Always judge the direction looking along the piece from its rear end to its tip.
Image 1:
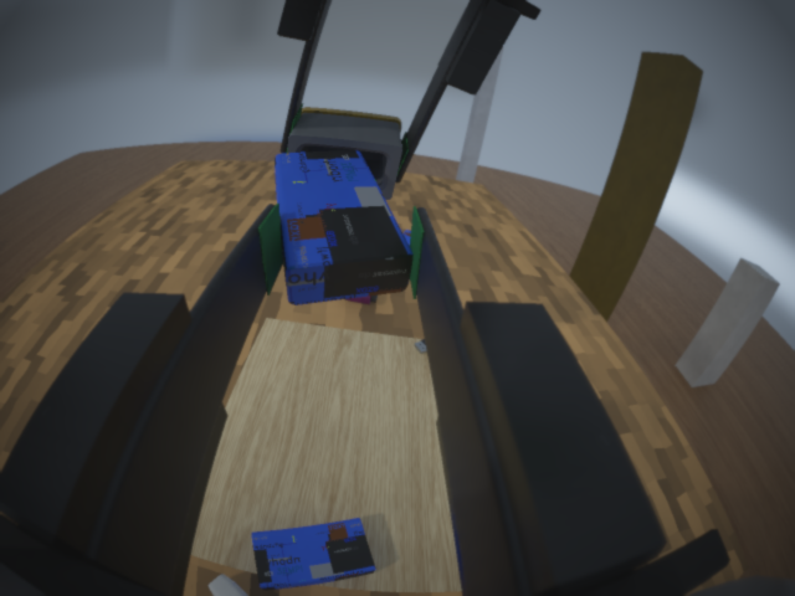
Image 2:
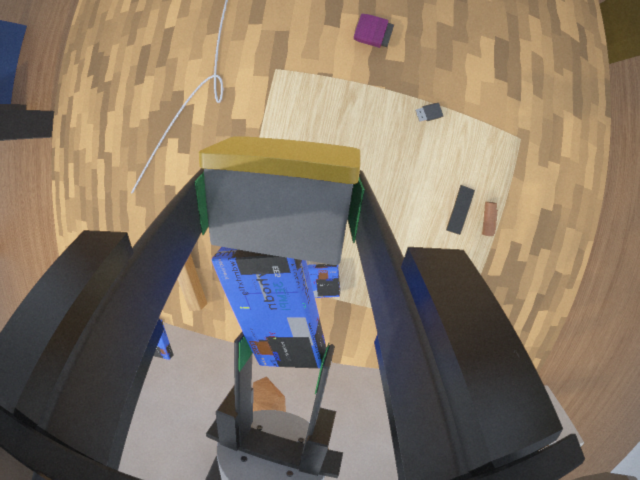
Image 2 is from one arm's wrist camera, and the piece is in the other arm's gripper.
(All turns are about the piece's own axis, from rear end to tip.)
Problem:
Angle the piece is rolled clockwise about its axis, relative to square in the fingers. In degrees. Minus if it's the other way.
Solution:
5
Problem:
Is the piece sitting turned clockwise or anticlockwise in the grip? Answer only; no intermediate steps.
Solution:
Clockwise
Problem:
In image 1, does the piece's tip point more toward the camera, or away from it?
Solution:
Away
